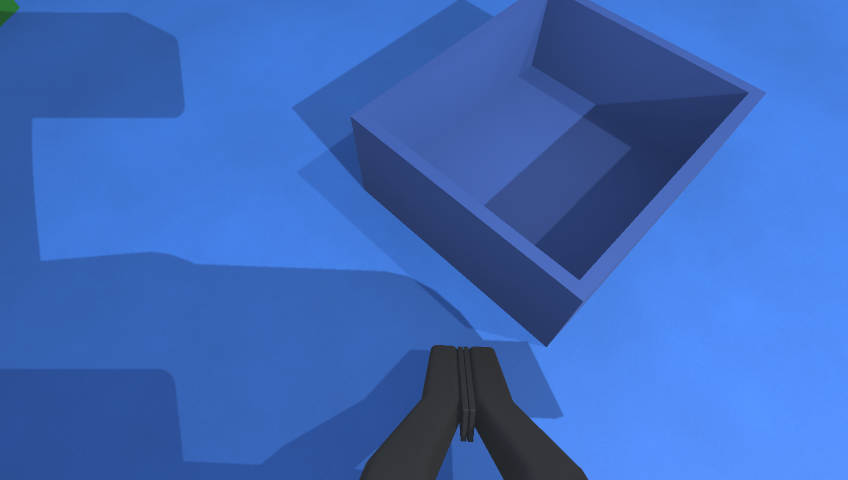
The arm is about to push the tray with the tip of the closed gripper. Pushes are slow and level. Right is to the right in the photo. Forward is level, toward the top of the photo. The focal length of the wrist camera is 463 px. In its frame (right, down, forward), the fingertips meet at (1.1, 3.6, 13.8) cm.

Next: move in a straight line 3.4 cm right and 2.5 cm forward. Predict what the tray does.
It slides, and turns counterclockwise by about 15° (seen from above).

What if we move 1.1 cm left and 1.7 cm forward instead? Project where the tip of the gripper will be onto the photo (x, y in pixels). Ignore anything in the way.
(426, 306)

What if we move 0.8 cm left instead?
(435, 359)
